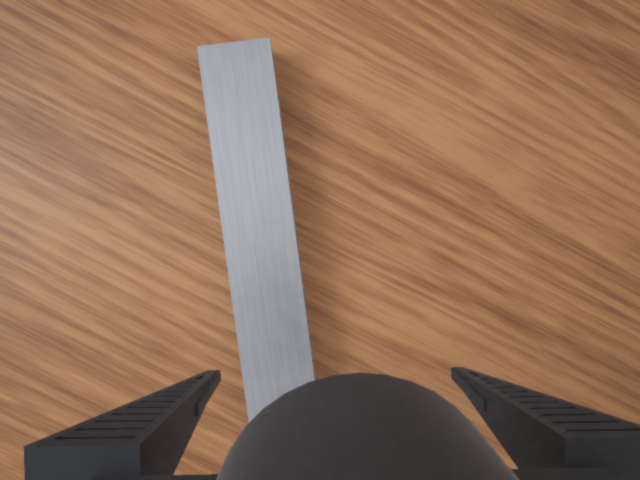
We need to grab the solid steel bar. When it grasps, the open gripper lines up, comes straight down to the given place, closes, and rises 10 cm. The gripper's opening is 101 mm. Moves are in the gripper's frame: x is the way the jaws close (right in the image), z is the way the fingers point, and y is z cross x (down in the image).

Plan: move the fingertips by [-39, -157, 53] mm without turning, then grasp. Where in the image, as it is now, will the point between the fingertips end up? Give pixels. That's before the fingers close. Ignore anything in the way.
[262, 65]

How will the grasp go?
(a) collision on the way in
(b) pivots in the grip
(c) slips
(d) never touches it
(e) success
b

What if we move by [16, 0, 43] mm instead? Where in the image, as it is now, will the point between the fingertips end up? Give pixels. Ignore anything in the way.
[360, 342]

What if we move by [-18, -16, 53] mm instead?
[299, 311]

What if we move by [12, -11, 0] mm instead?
[362, 348]

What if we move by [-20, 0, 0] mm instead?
[291, 374]

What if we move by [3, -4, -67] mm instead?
[365, 466]

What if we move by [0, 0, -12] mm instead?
[338, 385]

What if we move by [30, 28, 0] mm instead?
[403, 434]
